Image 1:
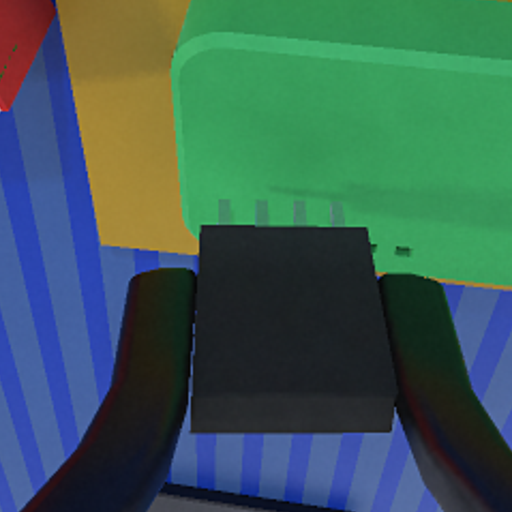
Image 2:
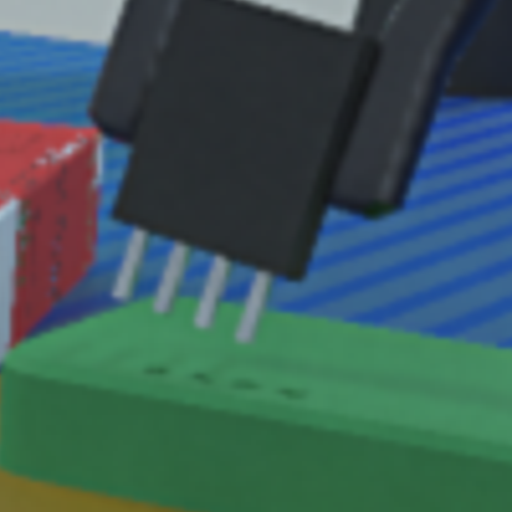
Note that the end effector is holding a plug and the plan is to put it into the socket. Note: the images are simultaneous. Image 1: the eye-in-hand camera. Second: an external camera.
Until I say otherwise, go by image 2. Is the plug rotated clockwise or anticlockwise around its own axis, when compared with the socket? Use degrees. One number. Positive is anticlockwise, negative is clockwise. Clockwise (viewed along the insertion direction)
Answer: -2

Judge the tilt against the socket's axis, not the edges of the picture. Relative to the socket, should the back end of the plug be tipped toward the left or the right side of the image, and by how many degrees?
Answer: Toward the left side, 14 degrees

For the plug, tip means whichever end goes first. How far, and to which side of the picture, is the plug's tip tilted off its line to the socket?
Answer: 14° to the left

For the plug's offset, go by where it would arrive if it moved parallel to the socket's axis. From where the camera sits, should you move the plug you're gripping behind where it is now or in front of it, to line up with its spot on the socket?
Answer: In front

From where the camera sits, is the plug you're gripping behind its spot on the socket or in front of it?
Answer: Behind

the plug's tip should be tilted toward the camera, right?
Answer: no
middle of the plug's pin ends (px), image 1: x=280, y=204
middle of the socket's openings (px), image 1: x=351, y=247
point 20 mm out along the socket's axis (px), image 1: x=340, y=375
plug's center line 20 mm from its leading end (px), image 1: x=287, y=314
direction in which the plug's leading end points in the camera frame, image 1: [-0.07, -0.47, 0.88]
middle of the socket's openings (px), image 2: x=223, y=380
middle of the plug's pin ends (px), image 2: x=182, y=319
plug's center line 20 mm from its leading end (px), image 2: x=242, y=140
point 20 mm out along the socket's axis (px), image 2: x=241, y=187
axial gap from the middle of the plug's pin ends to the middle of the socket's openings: 2.9 mm
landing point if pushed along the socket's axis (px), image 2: x=179, y=345
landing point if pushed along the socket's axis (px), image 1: x=282, y=188

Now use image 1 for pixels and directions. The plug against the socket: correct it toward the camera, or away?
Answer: away

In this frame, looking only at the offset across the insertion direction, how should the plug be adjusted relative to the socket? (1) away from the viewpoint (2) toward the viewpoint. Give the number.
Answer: 1
